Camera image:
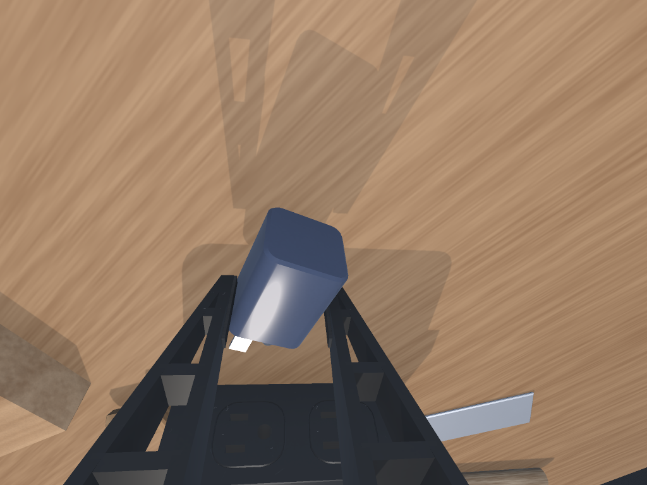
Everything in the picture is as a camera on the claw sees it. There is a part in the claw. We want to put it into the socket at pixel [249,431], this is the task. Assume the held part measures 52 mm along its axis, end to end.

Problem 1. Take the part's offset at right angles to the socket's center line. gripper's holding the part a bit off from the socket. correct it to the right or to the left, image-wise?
to the left
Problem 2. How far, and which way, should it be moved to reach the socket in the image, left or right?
2.1 mm left
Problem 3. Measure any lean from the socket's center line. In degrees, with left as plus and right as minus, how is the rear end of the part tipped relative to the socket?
-19.2°
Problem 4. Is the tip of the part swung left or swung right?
It's swung left.
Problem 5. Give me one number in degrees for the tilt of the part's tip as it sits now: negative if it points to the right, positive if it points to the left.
+19.2°
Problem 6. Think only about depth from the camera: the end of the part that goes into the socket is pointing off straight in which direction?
Away from the camera
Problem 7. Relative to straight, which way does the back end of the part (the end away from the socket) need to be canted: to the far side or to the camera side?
Far side
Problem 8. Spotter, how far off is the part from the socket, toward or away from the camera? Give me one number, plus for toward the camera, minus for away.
-15.6 mm
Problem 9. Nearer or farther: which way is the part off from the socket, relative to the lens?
Farther
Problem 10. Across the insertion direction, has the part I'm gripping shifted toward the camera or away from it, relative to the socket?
It has shifted away from the camera.
